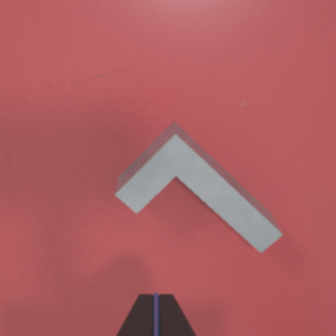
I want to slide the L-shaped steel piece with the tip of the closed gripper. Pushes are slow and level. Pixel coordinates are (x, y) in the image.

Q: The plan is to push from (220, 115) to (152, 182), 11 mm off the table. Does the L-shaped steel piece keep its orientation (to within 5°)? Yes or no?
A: No
